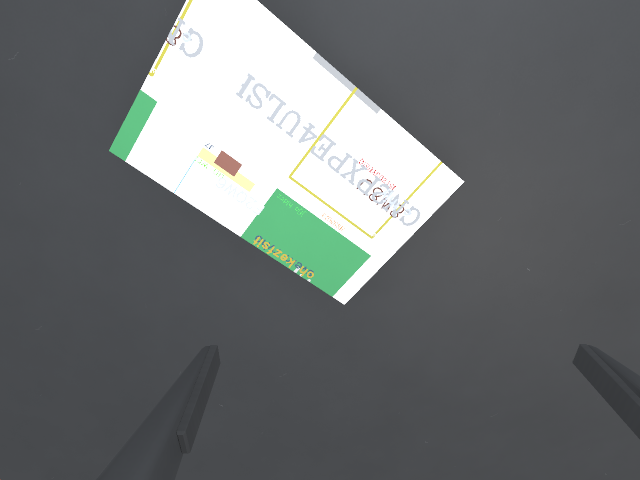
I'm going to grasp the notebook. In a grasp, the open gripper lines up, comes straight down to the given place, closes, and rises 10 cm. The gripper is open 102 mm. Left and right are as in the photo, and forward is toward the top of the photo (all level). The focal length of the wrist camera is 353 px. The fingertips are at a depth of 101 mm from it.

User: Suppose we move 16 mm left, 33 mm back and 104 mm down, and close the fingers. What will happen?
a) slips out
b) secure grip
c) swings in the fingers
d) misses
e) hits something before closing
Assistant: a

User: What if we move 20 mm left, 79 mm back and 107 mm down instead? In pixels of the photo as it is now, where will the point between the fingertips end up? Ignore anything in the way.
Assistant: (323, 328)

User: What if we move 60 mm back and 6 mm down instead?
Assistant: (379, 464)
